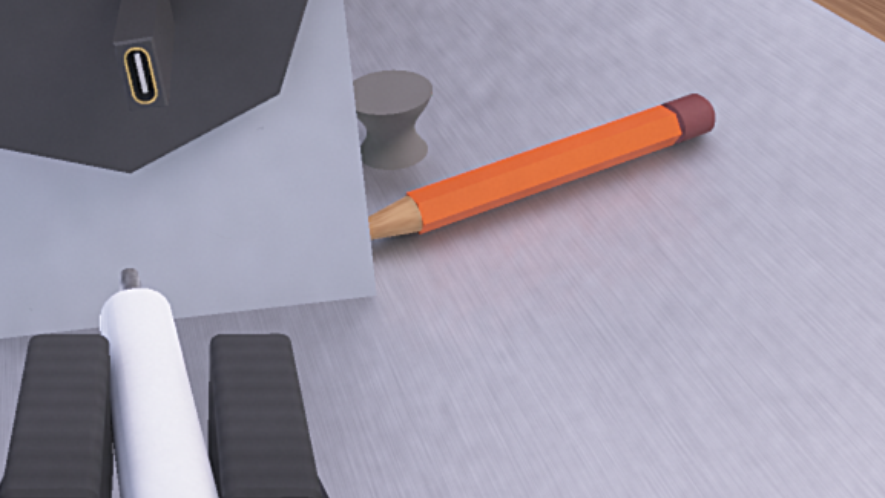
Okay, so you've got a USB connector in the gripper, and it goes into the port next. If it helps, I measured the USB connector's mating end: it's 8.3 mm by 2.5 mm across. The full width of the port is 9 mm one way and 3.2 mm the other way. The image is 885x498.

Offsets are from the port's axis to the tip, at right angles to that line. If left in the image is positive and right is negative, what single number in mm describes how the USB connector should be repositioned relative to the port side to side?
+2.1 mm
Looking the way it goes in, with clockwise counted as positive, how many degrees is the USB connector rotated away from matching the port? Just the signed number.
+11.0
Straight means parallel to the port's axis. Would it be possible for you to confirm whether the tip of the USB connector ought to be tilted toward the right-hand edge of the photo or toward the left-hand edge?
It ought to be tilted toward the right-hand edge.
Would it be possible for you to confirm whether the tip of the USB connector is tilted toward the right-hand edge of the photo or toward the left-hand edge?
It is tilted toward the left-hand edge.
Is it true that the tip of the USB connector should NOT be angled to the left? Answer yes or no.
yes
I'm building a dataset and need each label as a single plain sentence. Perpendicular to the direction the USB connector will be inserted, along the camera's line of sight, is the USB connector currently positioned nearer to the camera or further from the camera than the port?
It is positioned further from the camera.
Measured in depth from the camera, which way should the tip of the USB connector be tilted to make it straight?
Toward the camera
